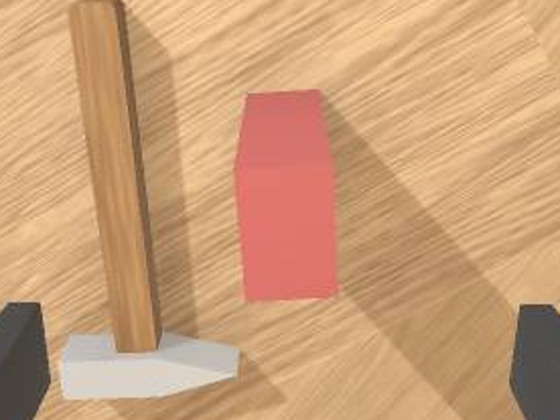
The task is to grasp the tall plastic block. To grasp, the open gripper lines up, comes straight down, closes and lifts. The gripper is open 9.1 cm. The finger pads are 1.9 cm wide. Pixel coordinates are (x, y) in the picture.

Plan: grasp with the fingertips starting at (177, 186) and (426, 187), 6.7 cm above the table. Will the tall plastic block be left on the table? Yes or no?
No
